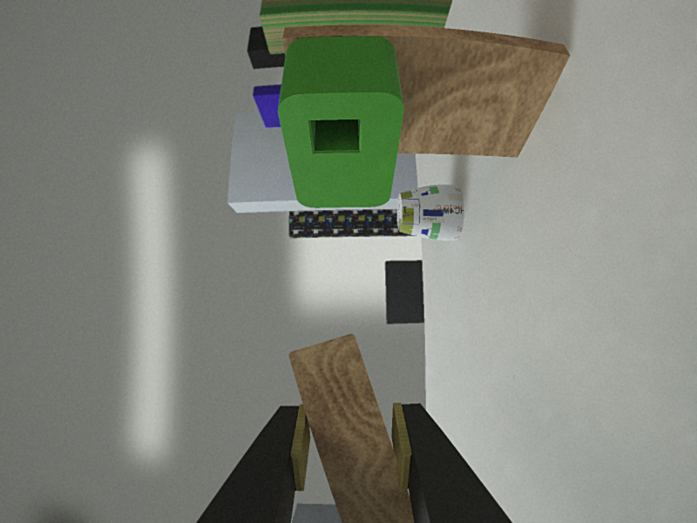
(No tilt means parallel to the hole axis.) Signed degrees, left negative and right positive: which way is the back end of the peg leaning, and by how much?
+17°
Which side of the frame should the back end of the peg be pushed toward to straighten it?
Left
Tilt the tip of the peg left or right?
Right
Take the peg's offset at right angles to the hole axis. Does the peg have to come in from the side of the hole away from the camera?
No
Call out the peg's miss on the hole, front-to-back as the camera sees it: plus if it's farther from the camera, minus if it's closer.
-6.0 mm
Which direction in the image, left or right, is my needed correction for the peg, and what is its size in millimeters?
Right, 3.8 mm
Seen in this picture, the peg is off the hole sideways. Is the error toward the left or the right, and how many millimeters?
Toward the left, 3.8 mm
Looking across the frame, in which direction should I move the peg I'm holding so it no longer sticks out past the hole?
To the right.
